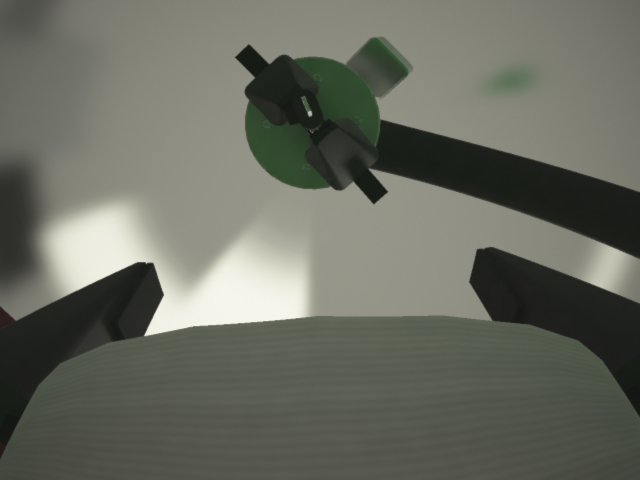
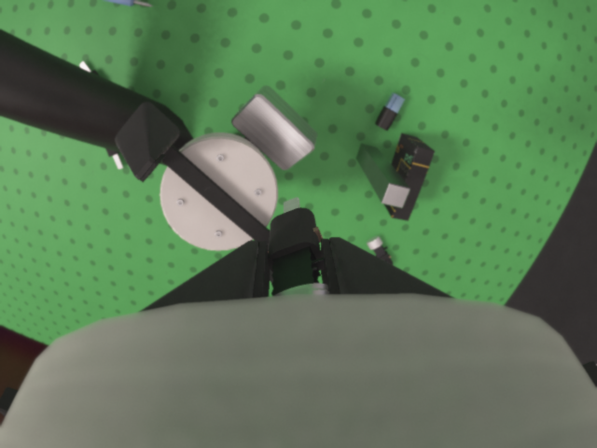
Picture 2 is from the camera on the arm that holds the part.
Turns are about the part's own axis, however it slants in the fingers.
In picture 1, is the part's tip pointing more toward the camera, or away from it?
toward

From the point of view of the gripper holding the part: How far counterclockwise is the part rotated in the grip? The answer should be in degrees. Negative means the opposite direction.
+21

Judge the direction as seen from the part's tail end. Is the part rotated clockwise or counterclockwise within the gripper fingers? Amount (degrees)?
counterclockwise, 21°

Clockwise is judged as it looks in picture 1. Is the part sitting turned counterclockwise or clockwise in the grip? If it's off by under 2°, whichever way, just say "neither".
clockwise
